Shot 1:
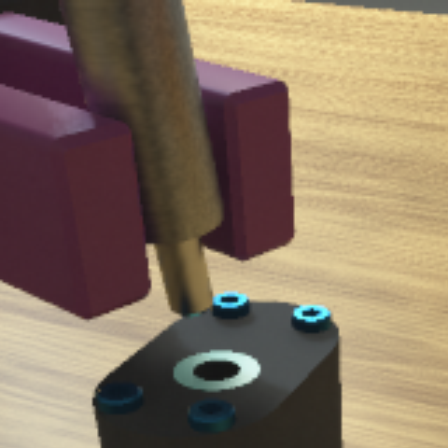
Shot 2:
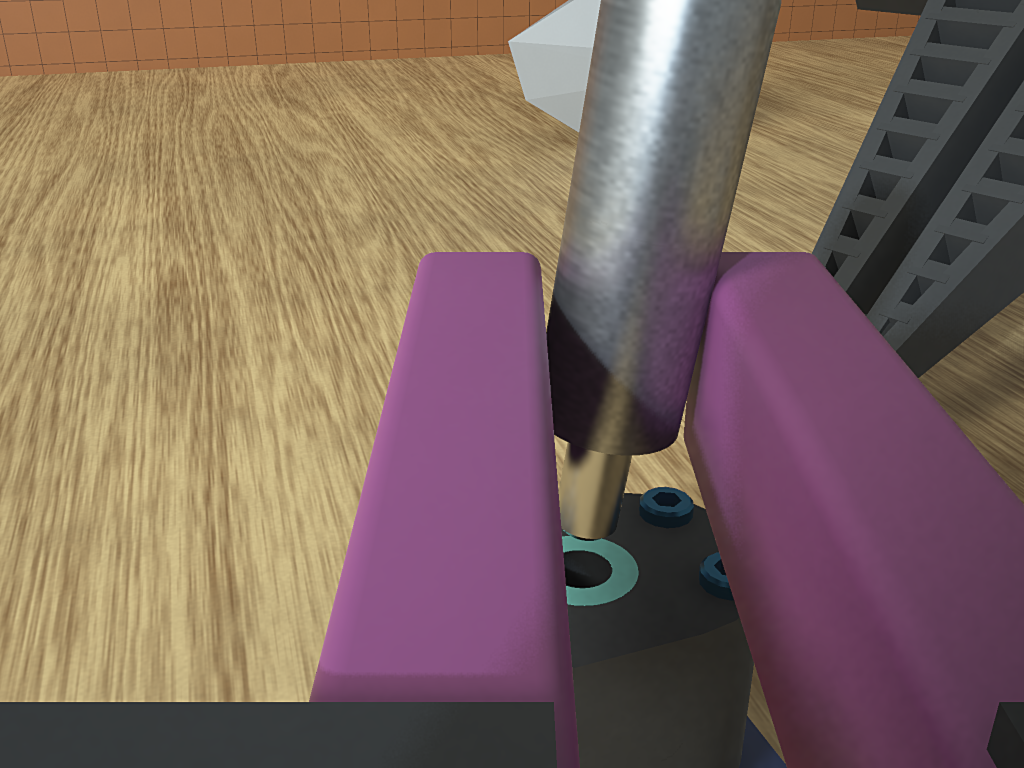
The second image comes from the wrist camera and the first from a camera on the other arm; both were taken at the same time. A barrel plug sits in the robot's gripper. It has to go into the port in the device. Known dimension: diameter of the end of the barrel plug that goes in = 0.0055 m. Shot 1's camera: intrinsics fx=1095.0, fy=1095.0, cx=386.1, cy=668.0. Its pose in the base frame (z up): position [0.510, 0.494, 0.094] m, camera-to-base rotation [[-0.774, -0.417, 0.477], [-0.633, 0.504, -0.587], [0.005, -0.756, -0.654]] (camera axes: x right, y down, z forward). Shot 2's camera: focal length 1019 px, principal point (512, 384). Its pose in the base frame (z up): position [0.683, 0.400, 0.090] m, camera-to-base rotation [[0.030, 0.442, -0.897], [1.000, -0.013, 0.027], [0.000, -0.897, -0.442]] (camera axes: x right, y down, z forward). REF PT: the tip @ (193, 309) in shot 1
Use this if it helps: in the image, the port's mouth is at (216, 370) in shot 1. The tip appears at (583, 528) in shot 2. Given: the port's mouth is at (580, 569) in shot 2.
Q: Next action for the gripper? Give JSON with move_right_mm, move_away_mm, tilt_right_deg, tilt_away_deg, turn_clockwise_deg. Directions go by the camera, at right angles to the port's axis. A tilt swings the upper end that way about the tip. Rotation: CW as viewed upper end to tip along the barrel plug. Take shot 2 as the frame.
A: {"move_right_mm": -0.2, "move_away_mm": 3.4, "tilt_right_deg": -8, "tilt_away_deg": 0, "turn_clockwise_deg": 0}
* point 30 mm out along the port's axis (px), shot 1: (189, 106)
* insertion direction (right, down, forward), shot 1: [0.00, 0.76, 0.65]
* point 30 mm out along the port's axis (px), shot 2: (591, 262)
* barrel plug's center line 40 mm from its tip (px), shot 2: (679, 53)
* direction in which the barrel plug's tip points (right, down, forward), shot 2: [-0.14, 0.89, 0.44]
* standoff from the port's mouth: 6.9 mm
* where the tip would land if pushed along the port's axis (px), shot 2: (581, 591)
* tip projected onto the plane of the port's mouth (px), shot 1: (199, 362)
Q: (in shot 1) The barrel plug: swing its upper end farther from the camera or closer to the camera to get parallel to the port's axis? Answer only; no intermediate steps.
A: farther
